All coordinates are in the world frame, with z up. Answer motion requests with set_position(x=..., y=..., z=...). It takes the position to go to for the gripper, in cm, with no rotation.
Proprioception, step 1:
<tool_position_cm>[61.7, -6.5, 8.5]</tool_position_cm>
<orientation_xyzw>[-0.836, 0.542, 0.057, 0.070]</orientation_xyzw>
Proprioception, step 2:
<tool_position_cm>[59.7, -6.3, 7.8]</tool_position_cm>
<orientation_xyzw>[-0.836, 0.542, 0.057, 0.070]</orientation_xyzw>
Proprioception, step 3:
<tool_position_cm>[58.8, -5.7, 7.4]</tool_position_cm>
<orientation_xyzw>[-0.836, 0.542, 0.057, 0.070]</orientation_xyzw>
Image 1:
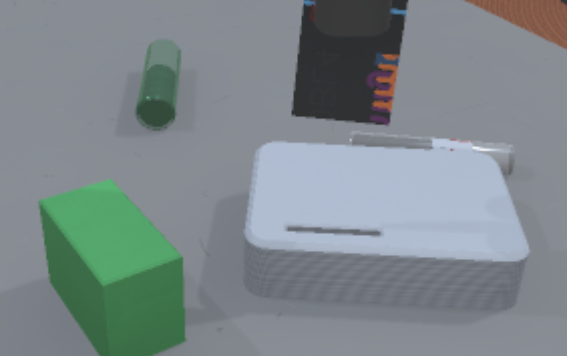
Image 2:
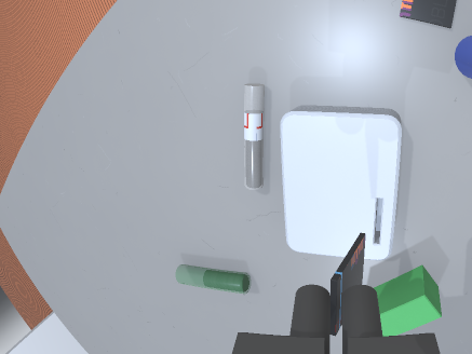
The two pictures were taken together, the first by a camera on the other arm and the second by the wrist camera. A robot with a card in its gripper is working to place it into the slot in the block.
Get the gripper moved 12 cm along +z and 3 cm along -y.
set_position(x=58.8, y=-8.7, z=19.4)

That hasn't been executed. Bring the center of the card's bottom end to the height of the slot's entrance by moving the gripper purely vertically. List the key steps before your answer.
Now at [58.8, -5.7, 7.4]
Move by [0.0, 0.0, -3.0]
x: 58.8 + 0.0 = 58.8
y: -5.7 + 0.0 = -5.7
z: 7.4 - 3.0 = 4.4
So: set_position(x=58.8, y=-5.7, z=4.4)
